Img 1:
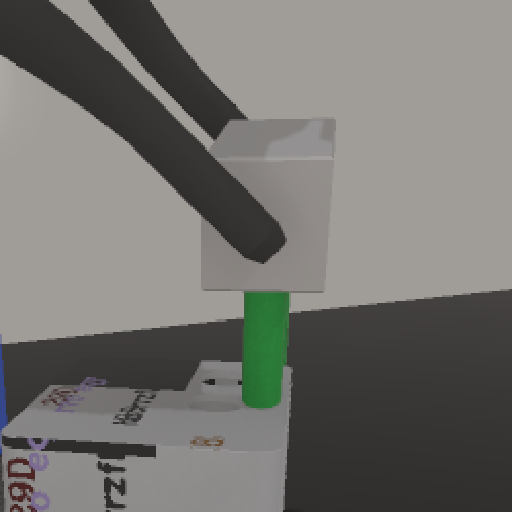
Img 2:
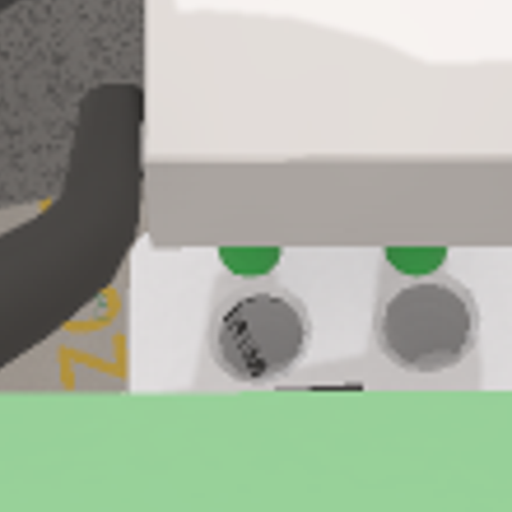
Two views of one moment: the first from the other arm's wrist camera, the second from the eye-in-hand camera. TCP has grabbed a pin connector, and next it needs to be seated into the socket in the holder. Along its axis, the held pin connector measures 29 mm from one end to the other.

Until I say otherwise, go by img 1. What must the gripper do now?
Swing the pin connector's rear end 9° to the far side, pivoting on its leading end. Move the pin connector 6 mm left. Then push it straight in.
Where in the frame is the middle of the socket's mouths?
(219,390)
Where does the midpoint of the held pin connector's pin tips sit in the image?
(264,380)
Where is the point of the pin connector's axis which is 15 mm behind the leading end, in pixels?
(269,264)
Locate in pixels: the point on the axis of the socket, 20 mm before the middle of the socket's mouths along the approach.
(225,229)
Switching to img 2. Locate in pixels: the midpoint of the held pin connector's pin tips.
(332,246)
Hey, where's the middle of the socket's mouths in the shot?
(342,326)
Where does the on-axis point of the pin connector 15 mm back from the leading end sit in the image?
(342,160)
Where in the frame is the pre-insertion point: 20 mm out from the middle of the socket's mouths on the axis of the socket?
(305,218)
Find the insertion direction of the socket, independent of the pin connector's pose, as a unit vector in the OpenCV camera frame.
[0.18, 0.47, 0.87]
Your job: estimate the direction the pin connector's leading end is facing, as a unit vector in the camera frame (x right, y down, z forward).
[0.02, 0.47, 0.88]
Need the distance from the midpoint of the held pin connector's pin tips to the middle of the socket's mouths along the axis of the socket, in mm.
1 mm
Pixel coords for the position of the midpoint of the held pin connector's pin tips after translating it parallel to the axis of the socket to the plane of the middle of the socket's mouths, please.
(335,253)
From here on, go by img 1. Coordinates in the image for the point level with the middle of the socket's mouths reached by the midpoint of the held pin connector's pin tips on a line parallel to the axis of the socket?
(264,391)
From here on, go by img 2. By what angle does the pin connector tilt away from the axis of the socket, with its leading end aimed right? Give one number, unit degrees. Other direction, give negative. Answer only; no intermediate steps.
-9
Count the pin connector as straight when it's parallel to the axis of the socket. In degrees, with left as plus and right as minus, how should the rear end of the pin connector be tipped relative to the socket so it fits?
+9°
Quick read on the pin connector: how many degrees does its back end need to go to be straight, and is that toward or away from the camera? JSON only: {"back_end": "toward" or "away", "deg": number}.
{"back_end": "away", "deg": 3}
